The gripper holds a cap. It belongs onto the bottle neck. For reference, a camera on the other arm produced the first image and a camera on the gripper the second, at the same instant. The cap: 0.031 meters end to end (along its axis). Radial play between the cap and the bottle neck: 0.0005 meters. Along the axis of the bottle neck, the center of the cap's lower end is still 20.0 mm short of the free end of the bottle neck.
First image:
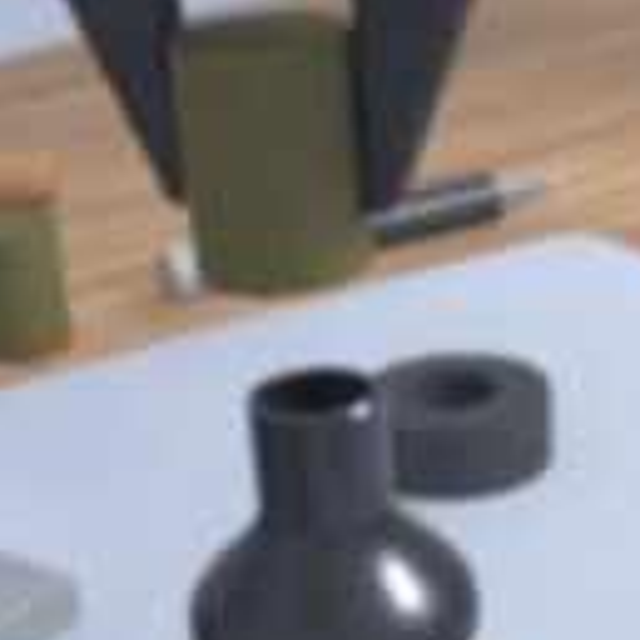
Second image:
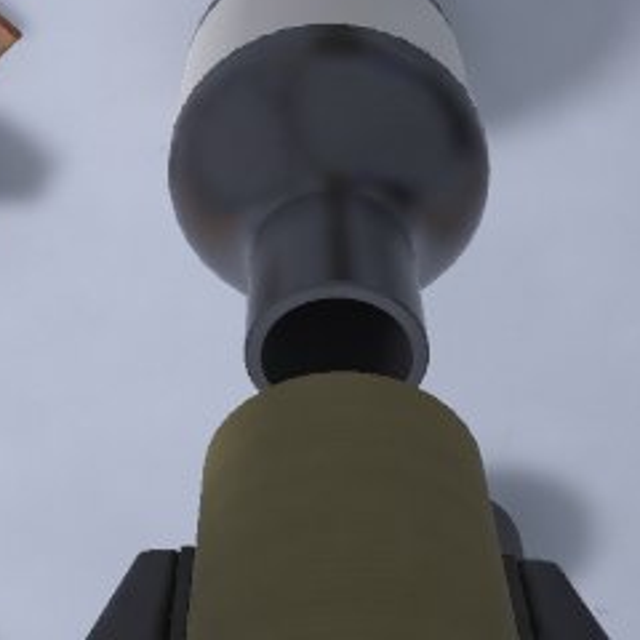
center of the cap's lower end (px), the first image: (284, 267)
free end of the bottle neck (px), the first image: (314, 391)
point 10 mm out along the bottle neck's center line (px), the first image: (307, 323)
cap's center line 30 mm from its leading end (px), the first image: (261, 42)
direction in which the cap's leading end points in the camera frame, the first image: [0.11, 0.89, 0.44]
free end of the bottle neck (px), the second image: (336, 358)
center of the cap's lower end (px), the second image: (342, 476)
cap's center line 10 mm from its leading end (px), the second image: (347, 586)
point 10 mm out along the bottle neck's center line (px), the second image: (340, 434)
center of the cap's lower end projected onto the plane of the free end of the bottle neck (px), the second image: (334, 313)
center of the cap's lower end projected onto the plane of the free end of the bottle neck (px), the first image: (298, 409)
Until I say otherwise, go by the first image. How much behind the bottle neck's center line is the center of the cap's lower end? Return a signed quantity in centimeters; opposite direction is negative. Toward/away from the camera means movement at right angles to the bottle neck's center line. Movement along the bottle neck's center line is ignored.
-0.5
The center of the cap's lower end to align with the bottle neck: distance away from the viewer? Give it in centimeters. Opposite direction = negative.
0.5
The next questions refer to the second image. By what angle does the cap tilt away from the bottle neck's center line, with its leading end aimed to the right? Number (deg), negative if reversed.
0
